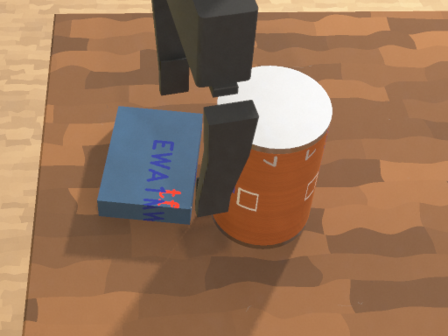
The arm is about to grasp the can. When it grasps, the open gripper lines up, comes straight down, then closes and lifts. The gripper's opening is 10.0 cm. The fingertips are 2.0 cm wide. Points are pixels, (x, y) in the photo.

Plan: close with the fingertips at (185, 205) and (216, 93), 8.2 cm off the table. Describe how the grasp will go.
A finger catches its edge, and pushes it aside.
